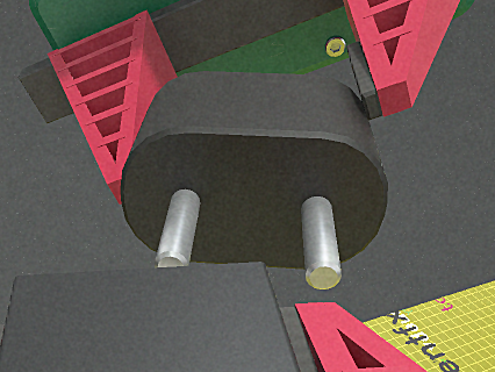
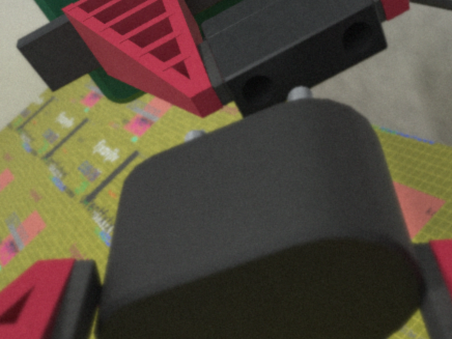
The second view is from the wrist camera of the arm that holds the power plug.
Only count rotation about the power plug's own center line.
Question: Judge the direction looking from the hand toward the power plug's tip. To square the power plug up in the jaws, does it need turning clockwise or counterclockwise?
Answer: clockwise
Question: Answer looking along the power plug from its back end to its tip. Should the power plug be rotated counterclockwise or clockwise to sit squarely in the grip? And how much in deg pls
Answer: 23 degrees clockwise
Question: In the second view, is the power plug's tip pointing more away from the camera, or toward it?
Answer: away
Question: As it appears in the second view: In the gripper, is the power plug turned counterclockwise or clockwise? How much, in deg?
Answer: 23 degrees counterclockwise
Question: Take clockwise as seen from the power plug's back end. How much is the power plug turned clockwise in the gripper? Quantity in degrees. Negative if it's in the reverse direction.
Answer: -23
